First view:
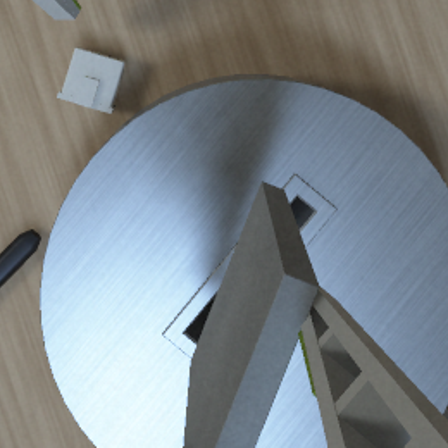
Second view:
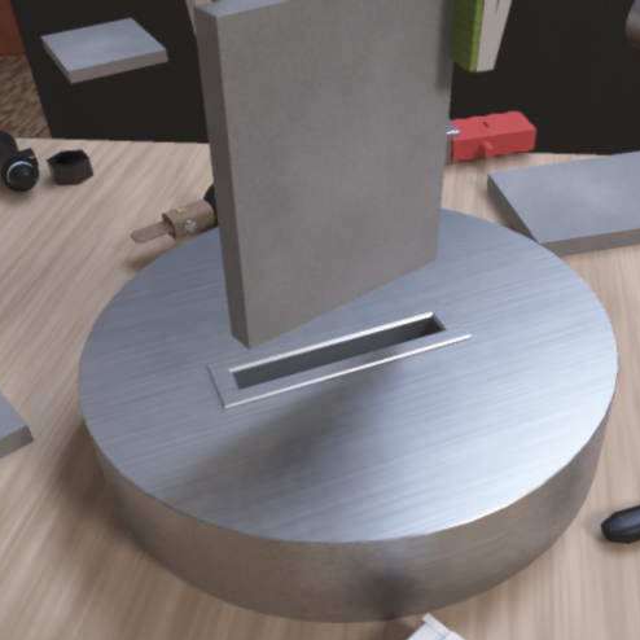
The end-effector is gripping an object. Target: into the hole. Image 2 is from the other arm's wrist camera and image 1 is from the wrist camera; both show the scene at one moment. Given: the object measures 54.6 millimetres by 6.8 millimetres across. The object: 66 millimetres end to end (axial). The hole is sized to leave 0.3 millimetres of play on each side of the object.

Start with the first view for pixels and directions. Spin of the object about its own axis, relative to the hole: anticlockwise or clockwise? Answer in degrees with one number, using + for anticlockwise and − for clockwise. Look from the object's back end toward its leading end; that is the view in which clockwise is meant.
19
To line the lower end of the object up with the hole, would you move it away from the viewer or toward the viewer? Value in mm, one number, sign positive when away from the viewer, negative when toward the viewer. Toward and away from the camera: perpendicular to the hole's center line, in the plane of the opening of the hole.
8.0
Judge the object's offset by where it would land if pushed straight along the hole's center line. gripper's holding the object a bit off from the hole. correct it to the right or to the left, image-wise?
to the right
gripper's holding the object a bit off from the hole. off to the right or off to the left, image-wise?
to the left
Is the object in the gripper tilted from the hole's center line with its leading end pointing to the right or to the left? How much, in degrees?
right, 2 degrees
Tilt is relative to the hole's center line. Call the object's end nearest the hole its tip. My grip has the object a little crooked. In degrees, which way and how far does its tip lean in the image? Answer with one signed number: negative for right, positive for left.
-2°
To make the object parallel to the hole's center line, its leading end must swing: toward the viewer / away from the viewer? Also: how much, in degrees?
away, 2 degrees
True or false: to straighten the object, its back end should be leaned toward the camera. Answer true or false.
true
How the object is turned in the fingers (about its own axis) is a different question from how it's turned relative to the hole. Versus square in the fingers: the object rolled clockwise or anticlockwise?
anticlockwise
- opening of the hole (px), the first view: (250,272)
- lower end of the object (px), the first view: (237,275)
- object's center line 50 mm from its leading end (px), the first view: (243,372)
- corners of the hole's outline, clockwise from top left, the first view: (297,196), (315,211), (202,347), (185,332)
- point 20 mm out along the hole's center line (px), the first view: (255,296)
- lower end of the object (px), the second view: (340,295)
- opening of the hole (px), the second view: (339,349)
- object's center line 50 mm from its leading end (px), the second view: (338,72)
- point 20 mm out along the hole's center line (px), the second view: (335,283)
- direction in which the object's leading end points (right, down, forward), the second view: [0.00, 0.75, 0.66]
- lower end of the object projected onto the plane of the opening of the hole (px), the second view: (344,371)
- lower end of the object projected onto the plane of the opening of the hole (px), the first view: (233,249)
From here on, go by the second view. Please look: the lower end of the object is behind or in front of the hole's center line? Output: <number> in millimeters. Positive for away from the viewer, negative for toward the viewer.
-8.9
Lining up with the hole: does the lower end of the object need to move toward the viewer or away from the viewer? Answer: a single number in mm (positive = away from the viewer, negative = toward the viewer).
8.9
